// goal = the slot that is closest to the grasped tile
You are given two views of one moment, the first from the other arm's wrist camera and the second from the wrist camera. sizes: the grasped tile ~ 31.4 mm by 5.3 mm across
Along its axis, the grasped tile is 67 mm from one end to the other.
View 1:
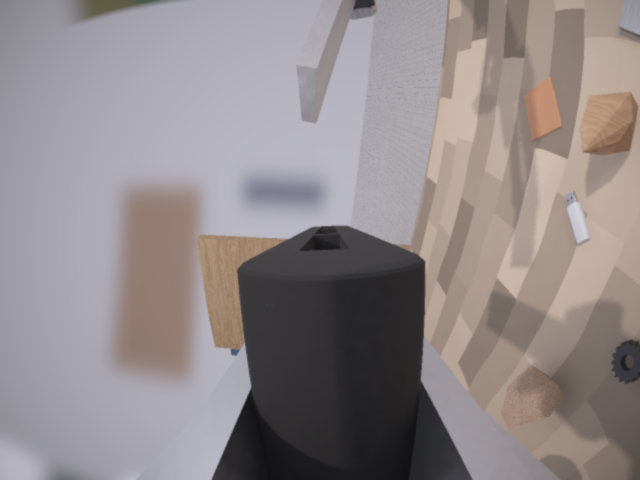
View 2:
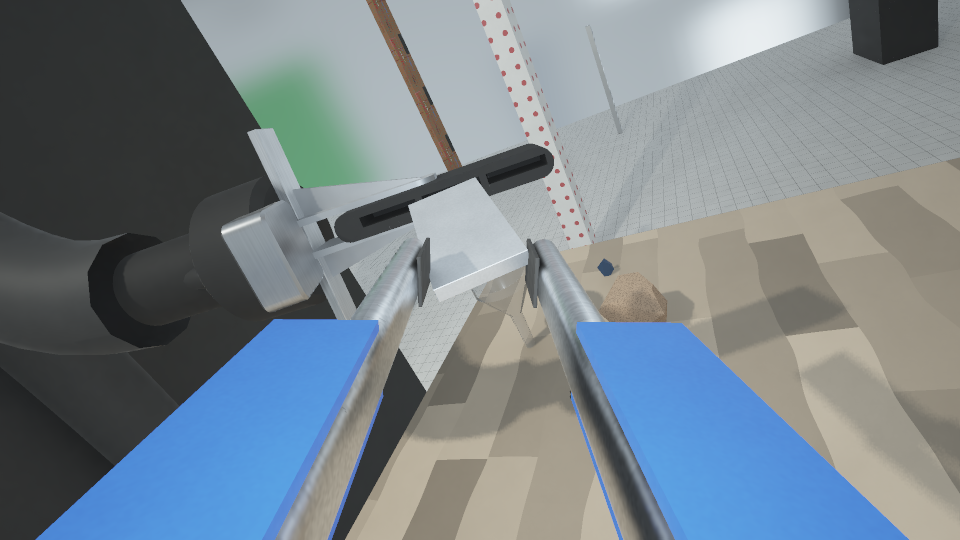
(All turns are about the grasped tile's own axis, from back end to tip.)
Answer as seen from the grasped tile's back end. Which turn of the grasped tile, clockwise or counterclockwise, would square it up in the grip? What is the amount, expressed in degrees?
19 degrees clockwise
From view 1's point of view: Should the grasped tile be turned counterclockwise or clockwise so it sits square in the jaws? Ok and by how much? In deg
19 degrees counterclockwise
